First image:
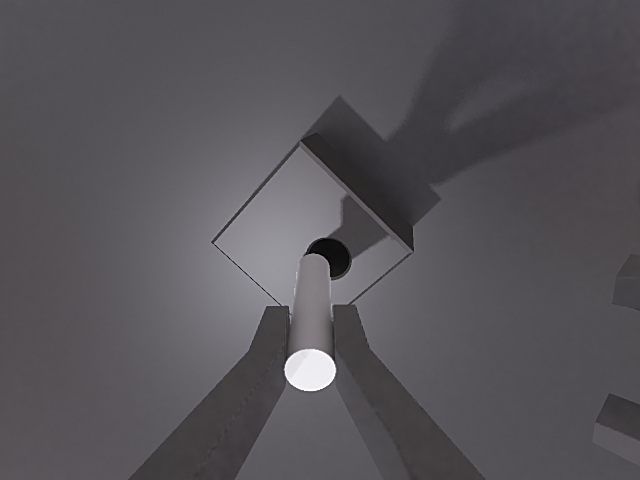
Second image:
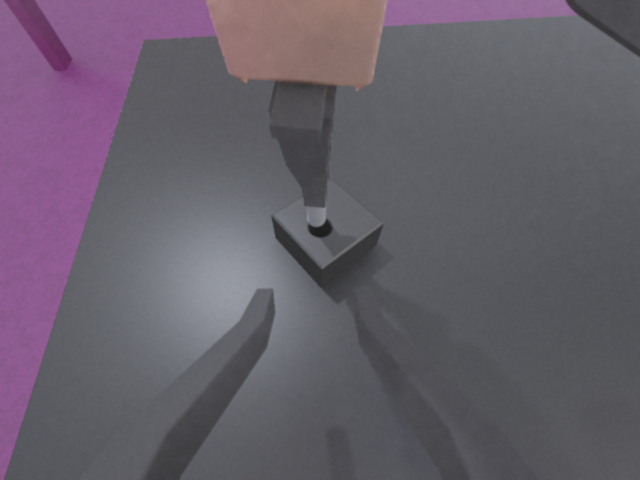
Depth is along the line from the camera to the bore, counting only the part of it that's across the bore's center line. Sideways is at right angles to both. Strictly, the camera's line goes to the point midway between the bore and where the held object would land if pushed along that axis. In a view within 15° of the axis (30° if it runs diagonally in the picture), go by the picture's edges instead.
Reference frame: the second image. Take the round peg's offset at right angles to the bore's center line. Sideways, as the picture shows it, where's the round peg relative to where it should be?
Too far left

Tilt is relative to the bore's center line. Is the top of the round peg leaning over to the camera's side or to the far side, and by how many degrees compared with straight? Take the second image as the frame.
To the camera's side, 11 degrees.

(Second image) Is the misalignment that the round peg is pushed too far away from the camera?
Yes

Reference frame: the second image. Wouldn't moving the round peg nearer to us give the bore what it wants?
Yes
